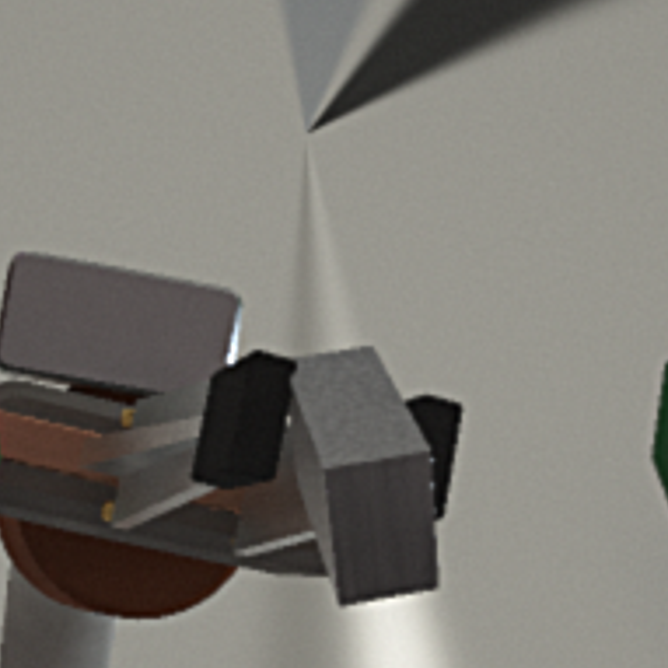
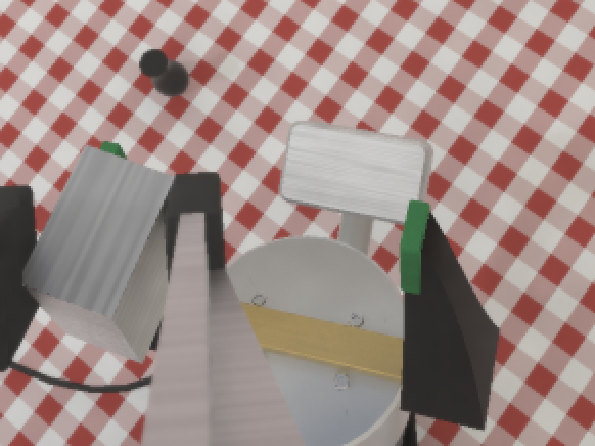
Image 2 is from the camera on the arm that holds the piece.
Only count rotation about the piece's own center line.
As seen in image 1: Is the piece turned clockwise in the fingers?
No

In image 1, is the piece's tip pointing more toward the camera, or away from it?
Toward

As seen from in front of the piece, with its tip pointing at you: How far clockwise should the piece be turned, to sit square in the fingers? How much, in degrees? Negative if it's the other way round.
+25
